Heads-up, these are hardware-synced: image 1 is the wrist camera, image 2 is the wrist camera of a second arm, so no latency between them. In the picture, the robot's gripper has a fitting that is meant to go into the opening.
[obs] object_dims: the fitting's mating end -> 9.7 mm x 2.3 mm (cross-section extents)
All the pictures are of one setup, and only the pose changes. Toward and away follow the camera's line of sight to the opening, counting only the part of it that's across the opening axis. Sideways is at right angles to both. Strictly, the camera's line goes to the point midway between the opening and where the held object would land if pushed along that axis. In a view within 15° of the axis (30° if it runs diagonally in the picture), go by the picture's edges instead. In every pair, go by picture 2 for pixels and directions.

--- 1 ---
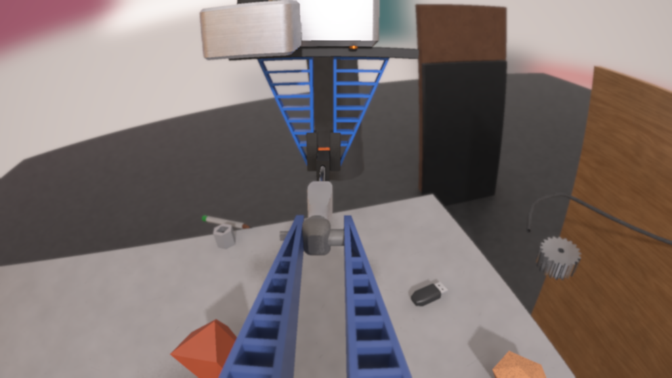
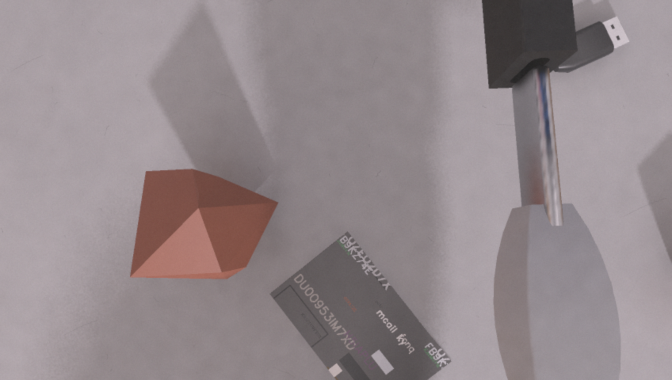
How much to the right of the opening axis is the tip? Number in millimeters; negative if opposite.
0.0

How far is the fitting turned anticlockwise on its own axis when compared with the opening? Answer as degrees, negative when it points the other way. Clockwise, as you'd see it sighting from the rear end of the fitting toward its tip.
0

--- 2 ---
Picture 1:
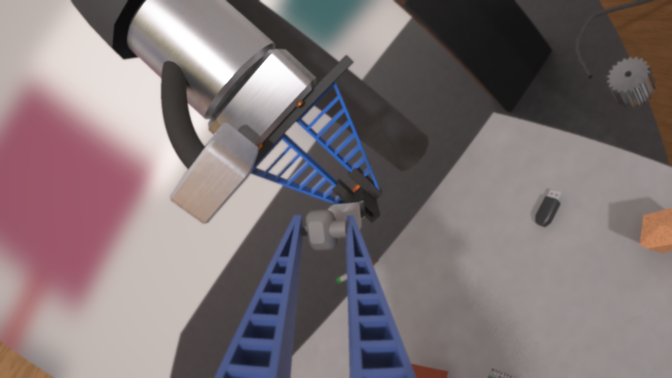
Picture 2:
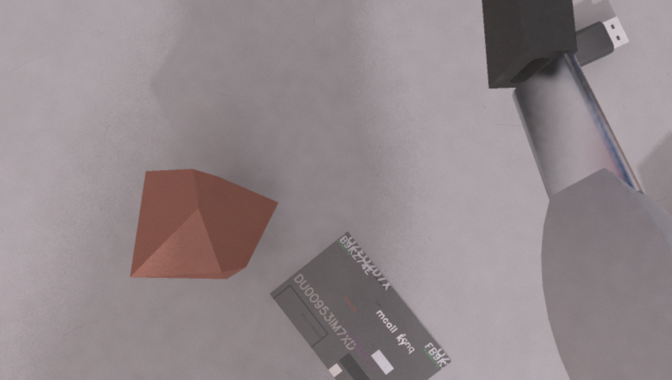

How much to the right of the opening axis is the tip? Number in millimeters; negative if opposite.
1.6

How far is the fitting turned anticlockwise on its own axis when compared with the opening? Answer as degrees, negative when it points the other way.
-35

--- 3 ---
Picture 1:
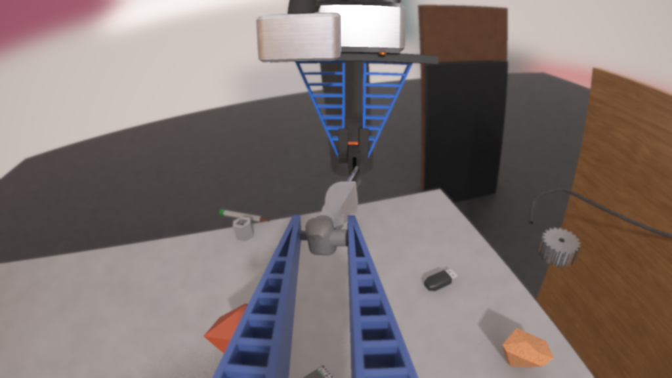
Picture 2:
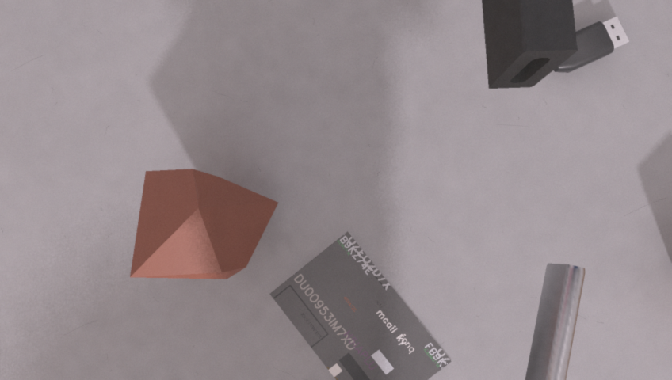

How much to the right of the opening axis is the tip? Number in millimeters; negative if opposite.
2.4

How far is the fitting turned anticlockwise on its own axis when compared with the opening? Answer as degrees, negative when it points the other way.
8
